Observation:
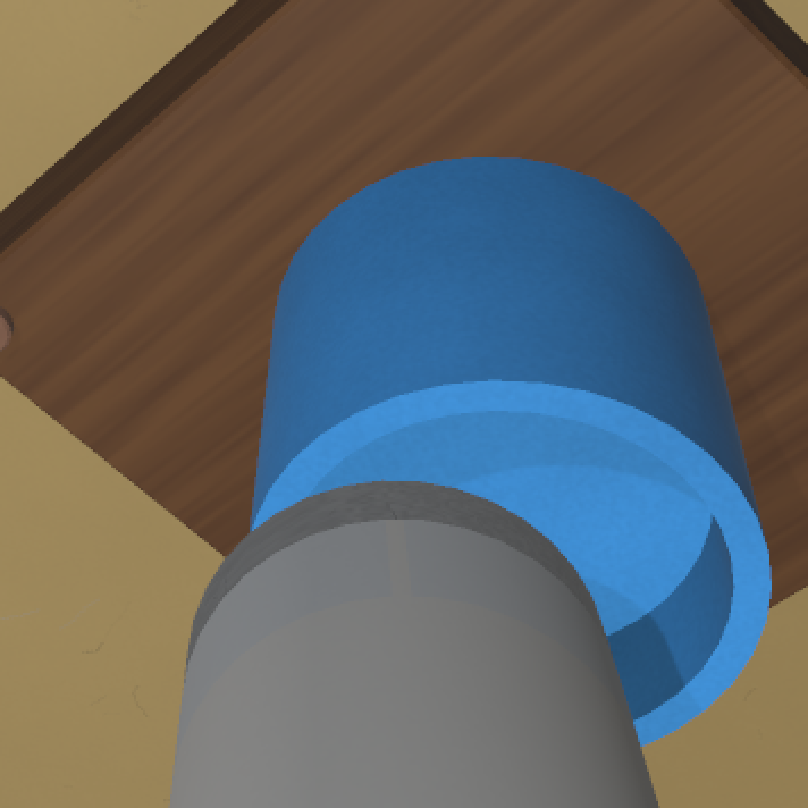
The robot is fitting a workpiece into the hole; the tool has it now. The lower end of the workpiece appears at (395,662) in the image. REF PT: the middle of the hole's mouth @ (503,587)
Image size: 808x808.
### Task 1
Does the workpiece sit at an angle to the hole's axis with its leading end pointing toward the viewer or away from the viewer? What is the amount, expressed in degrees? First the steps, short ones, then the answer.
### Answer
If it were straight, the workpiece would be seen about 47° from end-on
It's seen about 32° from end-on
Its tail end leans 47 - 32 = 15° toward the viewer, so its leading end points away from the viewer
=> 15° away
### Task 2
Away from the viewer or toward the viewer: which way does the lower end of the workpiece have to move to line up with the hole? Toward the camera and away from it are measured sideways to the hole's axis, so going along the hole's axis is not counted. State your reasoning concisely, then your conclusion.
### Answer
Leading end at (395,662), hole at (503,587)
Gap along the axis ≈ 12.2 mm
Pushed straight in, it lands at (396,566)
Its miss has a component of 18.9 px toward the viewer
Scale that way ≈ 7.61 px/mm
Offset = 18.9 / 7.61 = 2.5 mm
=> away
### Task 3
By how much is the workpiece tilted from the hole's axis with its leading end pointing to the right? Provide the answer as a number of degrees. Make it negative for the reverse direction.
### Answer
-4
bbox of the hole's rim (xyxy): [283, 411, 733, 746]
